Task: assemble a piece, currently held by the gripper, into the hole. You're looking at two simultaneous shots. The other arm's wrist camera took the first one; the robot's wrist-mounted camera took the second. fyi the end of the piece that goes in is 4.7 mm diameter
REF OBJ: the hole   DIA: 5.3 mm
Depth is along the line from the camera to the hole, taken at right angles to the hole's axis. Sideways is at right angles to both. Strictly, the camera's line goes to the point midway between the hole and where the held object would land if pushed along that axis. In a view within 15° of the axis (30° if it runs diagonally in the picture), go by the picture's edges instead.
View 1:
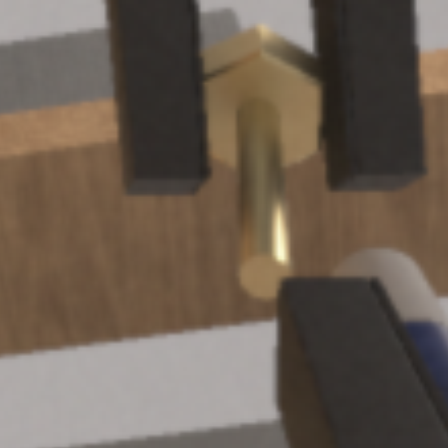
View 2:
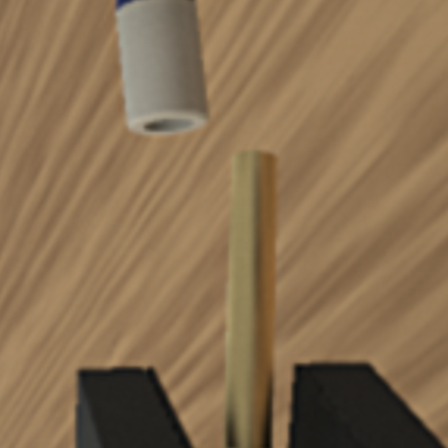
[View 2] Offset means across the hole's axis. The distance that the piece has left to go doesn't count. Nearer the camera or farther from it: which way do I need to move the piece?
Nearer the camera.
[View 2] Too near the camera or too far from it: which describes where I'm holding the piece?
Too far from it.
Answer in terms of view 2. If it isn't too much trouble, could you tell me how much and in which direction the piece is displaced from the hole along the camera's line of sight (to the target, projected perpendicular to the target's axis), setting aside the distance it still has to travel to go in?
3 mm away from the camera
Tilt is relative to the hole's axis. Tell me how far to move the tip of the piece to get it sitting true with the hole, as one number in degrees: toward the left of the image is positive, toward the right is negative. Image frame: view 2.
8°
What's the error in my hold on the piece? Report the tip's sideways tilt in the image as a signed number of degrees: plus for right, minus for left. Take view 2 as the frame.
8°
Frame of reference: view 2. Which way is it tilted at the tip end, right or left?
right
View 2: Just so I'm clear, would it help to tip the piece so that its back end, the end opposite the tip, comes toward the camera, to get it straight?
No
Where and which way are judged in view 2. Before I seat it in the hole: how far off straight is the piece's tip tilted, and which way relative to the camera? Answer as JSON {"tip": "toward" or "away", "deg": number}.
{"tip": "away", "deg": 7}
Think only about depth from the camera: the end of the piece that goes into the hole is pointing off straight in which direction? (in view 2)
Away from the camera
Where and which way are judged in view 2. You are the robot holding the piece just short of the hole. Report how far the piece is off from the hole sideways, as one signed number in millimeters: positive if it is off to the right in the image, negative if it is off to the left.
+8 mm
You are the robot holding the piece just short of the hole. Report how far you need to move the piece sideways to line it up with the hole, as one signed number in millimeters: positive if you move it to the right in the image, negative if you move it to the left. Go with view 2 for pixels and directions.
-8 mm
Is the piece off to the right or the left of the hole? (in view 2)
It's off to the right.
